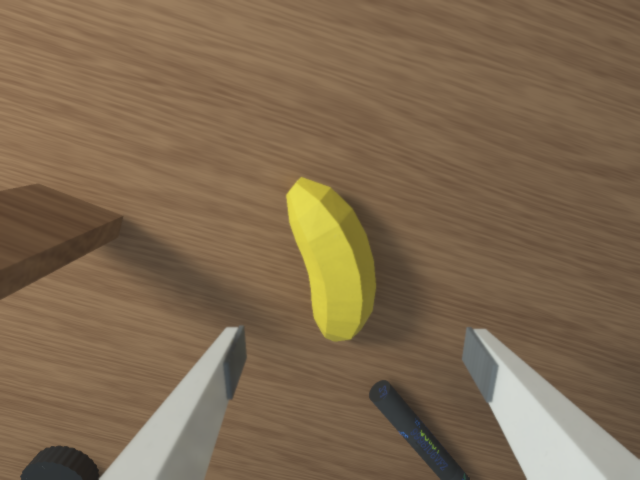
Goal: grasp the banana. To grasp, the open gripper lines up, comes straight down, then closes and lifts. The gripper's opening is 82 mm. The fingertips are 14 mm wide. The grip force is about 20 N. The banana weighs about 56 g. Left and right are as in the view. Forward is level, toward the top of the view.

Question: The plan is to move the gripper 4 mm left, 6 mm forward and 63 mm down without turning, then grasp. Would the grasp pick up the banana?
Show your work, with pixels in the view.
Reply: Open fingertips: [264, 263] and [415, 264]
Their height above the table: 12 mm
Way in: clear.
The fingers overlap it by 19 mm from their tips.
Width at the pads: 38 mm
Once gripped, the pads press on it about 5° from head-on.
Weight: about 56 g
Center of mass: [335, 267], 2 mm horizontally from the middle of where it's gripped
The pads can hold that.
Answer: Yes.
